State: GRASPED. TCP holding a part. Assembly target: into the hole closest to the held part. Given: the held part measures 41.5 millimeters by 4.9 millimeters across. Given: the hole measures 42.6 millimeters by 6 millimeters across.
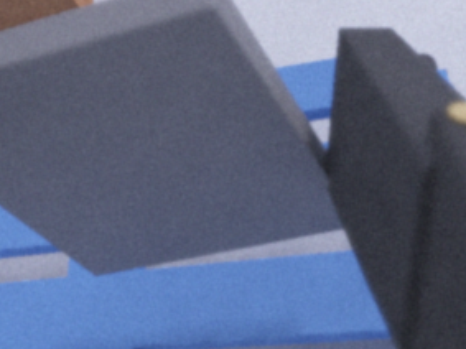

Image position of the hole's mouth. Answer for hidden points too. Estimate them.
[262, 239]
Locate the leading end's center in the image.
[220, 238]
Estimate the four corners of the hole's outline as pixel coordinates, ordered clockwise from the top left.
[138, 235], [400, 207], [403, 244], [136, 269]
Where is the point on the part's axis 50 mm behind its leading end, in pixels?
[60, 74]
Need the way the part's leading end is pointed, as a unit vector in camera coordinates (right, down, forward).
[0.43, 0.46, 0.78]
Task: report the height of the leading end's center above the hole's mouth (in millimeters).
9.7 mm
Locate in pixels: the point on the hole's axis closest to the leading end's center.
[244, 216]
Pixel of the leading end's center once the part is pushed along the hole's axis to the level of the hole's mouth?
[240, 260]
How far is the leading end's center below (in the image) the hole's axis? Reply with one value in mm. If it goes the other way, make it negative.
2.9
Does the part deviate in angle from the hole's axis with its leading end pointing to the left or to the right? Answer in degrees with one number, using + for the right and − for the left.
2
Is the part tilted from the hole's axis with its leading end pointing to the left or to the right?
Right
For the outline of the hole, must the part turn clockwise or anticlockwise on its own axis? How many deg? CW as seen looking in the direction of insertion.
Clockwise, 4°
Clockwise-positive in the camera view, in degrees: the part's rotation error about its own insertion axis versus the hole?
-4°
